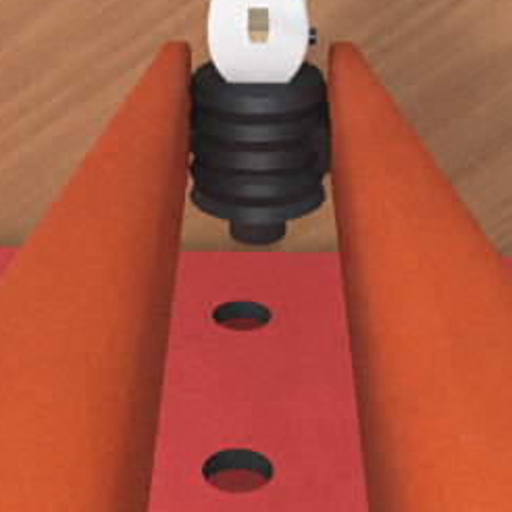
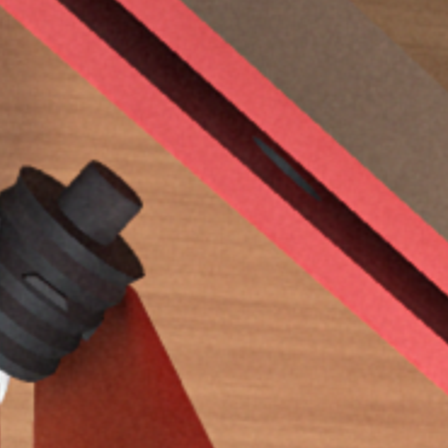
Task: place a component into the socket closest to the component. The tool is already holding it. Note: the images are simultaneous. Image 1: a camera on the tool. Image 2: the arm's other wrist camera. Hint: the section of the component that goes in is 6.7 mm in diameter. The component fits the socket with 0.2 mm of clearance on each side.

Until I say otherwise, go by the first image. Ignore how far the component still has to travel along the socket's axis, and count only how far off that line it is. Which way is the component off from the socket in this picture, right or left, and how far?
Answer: Right, 1.6 mm

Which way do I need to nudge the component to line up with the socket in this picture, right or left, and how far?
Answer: Left, 1.6 mm

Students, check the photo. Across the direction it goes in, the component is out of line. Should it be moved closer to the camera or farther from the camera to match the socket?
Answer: Farther
